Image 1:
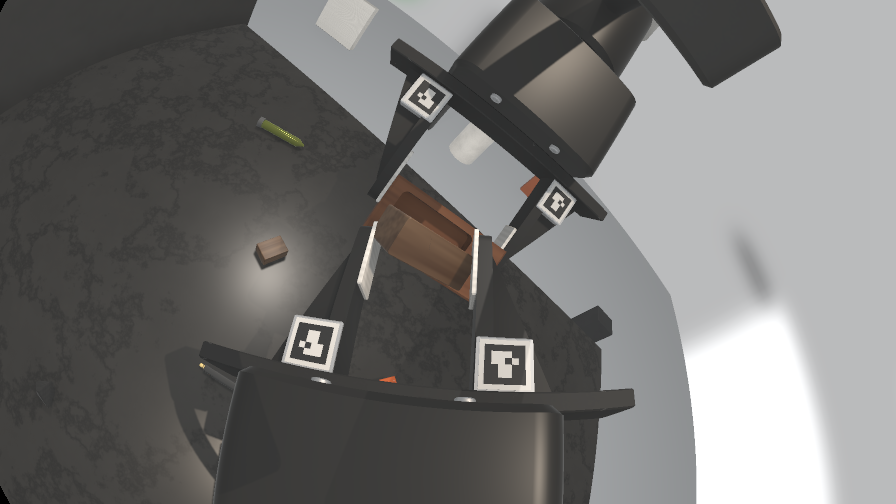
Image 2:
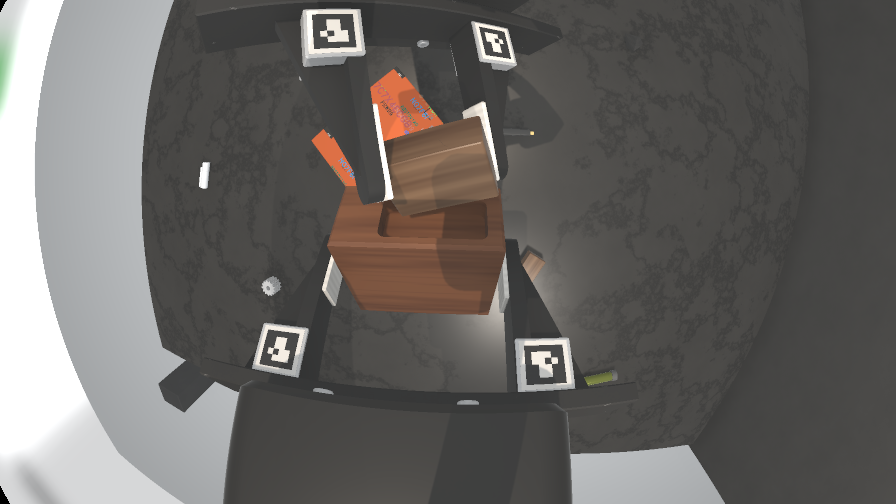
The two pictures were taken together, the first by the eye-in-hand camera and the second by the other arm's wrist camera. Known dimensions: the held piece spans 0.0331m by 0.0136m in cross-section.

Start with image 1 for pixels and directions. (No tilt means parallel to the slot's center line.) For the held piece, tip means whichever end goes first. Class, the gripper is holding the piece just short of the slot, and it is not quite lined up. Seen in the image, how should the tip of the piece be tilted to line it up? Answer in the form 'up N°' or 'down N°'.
down 9°

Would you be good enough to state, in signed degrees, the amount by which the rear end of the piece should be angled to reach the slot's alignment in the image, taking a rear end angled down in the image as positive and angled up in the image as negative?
-9°

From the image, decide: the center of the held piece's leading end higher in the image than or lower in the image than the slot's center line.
lower

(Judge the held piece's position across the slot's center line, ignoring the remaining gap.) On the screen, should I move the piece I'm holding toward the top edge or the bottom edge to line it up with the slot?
top

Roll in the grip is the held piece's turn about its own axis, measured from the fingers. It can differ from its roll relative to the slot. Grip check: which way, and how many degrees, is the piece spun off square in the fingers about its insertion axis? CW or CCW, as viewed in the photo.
CW 33°

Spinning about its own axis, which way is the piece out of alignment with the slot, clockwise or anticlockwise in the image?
It's out anticlockwise.

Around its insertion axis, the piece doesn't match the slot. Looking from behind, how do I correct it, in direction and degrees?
Clockwise by 2°

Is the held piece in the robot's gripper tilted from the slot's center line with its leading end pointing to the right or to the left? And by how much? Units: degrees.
left, 15 deg

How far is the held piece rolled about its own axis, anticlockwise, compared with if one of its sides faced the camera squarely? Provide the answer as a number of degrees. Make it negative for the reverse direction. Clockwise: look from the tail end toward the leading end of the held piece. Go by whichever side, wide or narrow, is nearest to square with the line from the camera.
7
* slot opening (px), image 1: (429, 230)
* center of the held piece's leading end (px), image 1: (412, 238)
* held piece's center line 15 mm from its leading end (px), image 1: (428, 250)
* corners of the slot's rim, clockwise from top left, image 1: (405, 188), (474, 238), (451, 270), (381, 223)
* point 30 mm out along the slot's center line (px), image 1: (442, 242)
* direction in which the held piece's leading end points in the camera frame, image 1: [-0.48, -0.31, 0.82]
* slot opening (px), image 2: (433, 217)
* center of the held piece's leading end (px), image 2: (448, 191)
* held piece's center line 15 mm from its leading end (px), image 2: (433, 159)
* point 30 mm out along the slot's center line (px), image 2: (430, 146)
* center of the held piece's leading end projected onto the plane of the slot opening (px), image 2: (448, 204)
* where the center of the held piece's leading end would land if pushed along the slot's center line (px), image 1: (411, 236)

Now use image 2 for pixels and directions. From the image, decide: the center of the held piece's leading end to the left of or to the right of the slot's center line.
right

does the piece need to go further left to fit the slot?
yes
